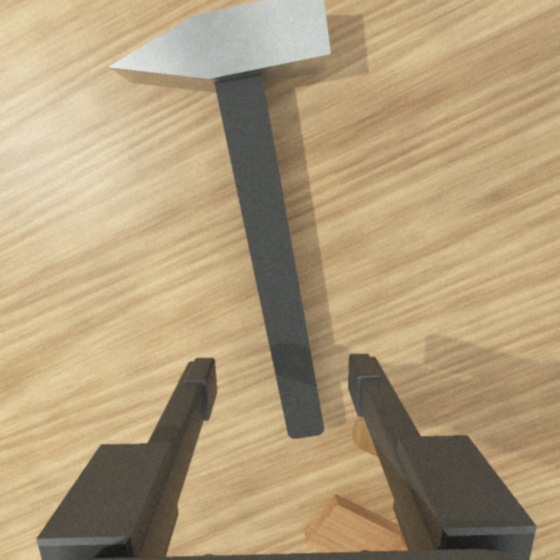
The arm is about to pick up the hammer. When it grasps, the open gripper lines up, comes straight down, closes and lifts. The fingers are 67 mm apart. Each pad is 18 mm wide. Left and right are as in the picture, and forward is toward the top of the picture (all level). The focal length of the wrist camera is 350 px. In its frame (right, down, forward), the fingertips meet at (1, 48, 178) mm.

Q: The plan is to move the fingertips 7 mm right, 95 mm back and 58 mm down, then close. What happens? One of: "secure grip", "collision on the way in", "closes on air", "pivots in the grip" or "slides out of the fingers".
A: closes on air

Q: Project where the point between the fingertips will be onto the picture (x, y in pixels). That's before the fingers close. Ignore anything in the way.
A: (290, 447)

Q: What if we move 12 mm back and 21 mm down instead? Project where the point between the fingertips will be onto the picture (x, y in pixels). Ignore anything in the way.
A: (281, 374)

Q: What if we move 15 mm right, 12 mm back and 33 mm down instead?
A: (305, 363)
